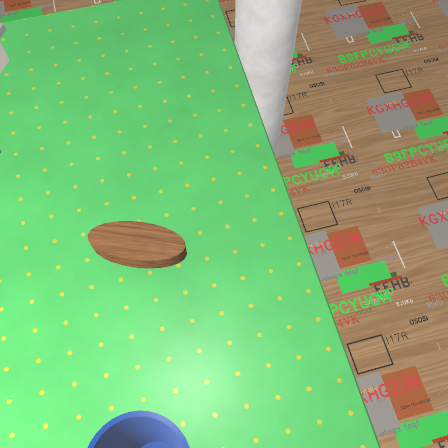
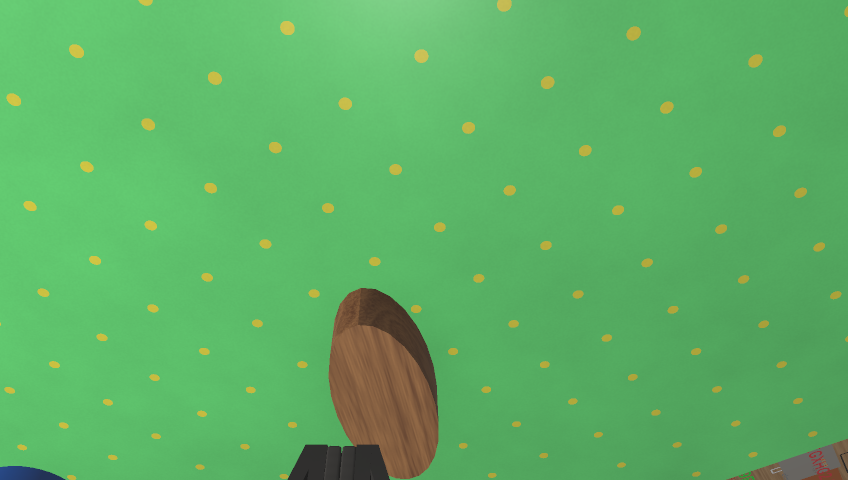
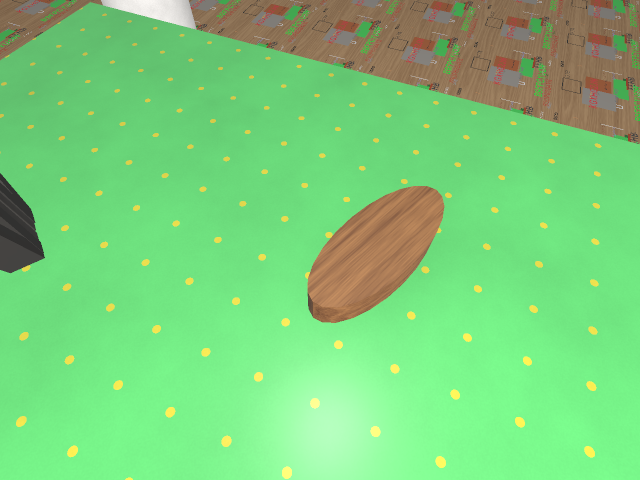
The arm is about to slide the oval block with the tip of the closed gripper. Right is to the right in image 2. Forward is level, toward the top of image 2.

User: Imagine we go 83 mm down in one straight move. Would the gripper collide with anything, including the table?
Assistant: No.
